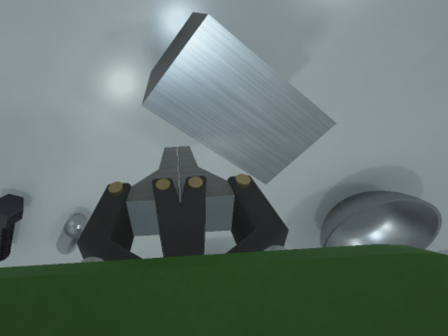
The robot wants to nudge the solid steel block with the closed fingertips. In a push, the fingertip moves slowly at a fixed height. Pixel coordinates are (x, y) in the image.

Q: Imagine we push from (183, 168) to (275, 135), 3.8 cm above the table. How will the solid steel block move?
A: It slides, and turns counterclockwise by about 35° (seen from above).
